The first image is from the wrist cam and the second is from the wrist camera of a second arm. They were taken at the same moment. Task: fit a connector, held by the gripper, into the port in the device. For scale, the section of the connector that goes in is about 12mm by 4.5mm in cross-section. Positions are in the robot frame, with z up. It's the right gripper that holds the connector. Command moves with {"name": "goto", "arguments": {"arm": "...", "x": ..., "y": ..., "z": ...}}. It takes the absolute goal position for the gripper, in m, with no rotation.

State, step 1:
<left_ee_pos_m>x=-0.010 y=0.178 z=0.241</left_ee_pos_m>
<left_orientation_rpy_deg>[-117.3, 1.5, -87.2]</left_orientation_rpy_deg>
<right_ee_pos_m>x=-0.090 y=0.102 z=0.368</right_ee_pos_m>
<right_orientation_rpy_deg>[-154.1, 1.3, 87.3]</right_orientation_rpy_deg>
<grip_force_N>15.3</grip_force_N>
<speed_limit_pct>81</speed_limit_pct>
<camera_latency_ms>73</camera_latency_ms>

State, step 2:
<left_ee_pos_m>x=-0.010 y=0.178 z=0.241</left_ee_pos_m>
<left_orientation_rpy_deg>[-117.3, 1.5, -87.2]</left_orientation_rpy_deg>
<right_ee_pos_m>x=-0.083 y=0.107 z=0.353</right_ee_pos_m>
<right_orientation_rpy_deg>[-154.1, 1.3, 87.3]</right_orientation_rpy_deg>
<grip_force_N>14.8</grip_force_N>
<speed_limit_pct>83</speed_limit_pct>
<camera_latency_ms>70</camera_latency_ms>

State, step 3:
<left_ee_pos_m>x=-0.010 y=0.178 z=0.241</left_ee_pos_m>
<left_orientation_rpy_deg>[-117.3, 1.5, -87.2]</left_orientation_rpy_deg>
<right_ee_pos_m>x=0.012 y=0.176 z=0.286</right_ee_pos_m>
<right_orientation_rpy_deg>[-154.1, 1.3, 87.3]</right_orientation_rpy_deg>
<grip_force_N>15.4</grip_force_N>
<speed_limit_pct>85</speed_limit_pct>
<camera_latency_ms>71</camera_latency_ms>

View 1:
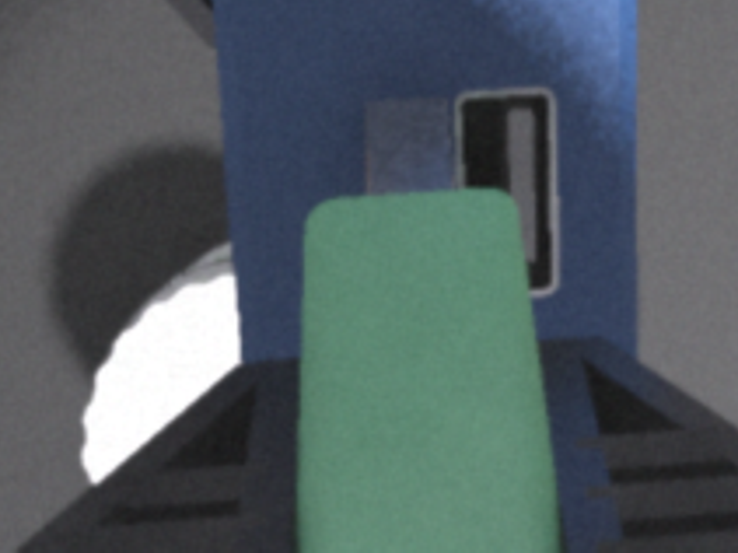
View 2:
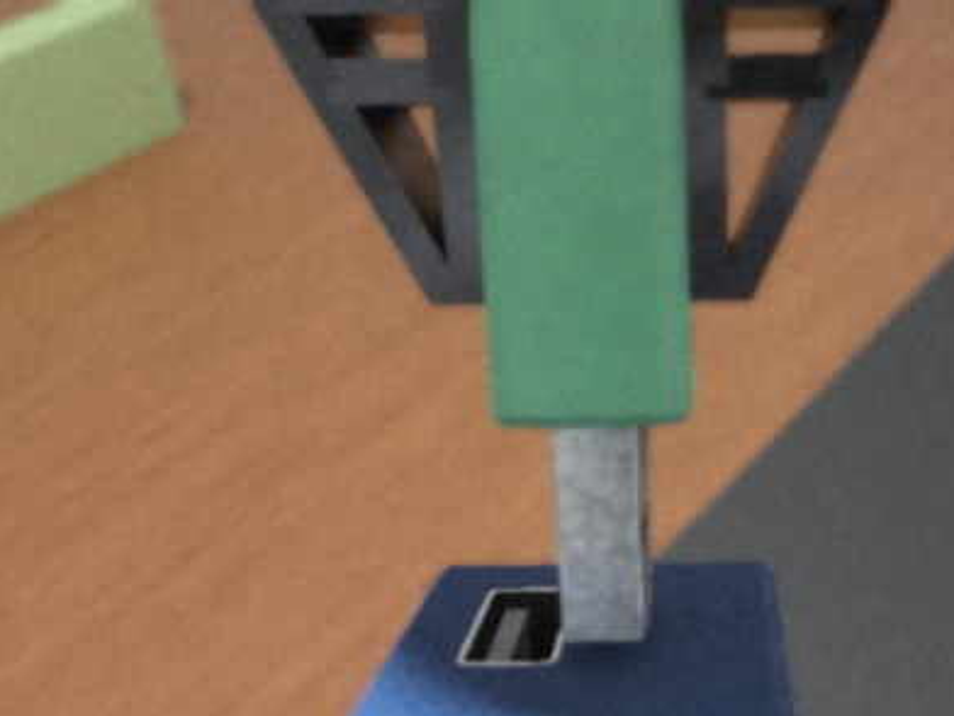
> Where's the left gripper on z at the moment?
0.241 m
